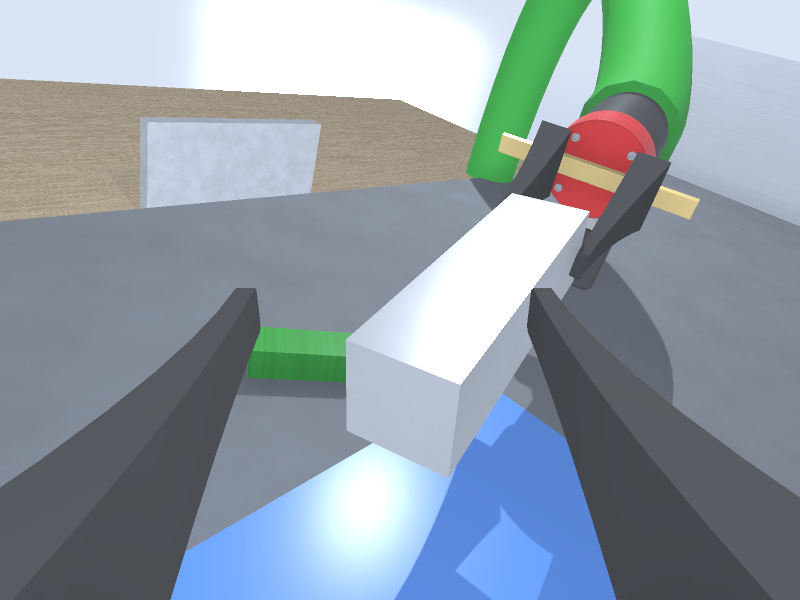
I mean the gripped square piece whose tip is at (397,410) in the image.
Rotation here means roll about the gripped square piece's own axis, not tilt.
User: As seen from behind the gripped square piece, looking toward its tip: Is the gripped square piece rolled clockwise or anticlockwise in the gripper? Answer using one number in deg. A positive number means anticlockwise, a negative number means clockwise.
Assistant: -8
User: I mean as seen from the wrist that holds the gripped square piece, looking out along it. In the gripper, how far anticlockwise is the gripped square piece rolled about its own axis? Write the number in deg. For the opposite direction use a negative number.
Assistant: -8
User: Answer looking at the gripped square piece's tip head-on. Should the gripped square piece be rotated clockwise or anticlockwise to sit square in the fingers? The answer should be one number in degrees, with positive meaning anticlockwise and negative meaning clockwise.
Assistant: -8
